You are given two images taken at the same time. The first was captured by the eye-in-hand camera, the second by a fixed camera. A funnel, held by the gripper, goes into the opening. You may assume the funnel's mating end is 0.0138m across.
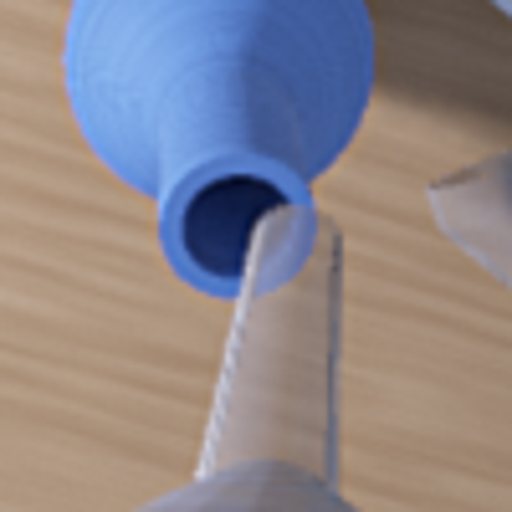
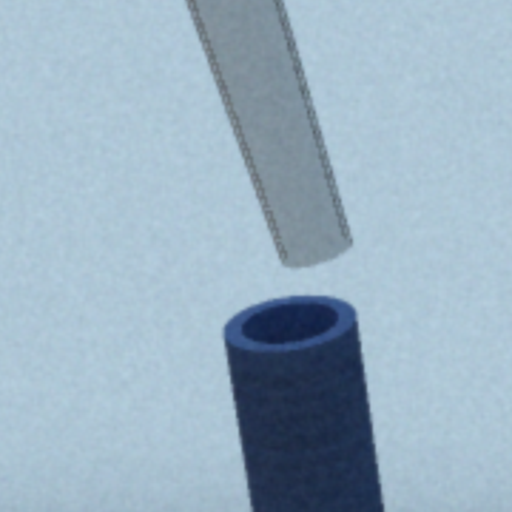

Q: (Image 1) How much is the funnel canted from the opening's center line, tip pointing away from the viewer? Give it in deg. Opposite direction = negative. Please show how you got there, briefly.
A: If it were straight, the funnel would be seen about 25° from end-on
It's seen about 31° from end-on
Its tail end leans 31 - 25 = 6° away from the viewer, so its tip points toward the viewer
Answer: -6

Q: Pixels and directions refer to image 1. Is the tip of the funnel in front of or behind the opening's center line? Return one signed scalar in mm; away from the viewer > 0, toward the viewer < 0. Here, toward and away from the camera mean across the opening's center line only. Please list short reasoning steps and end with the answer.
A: Image 1: tip at (298, 244), opening at (238, 227)
Image 2: tip at (317, 252), opening at (289, 322)
Let g be the gap along the axis, d the offset away from image 1's camera, and s the offset to the right in image 1
s ≈ 7.1 mm
In image 1 it looks 2.9 mm out along the axis: 0.4 g + 0.92 d - 0.04 s = 2.9
In image 2 it looks 9.8 mm out along the axis: 0.92 g - 0.22 d - 0.34 s = 9.8
Solving: g = 12.8 mm, d = -2.1 mm
Answer: -2.1

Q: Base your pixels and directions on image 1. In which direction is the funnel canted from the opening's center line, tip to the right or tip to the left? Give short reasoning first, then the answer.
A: Tip at (298, 244)
30 mm back along its center line: (279, 393)
If it were straight, that would be at (321, 365)
The difference has a component of 44.7 px to the left
At about 9.73 px/mm, that's 44.7 / 9.73 = 4.6 mm
Its tail end leans asin(4.6 / 30) = 9° that way, so its tip points to the right
Answer: Right
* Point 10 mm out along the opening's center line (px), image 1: (242, 260)
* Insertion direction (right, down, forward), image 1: [-0.15, -0.26, 0.95]
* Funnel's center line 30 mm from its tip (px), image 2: (256, 67)
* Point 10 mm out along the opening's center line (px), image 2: (280, 263)
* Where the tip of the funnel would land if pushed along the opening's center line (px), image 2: (328, 329)
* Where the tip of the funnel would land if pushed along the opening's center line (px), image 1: (290, 204)

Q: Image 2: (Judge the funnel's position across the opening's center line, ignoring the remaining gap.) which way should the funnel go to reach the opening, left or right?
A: left

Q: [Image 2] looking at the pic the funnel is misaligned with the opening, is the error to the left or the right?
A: to the right
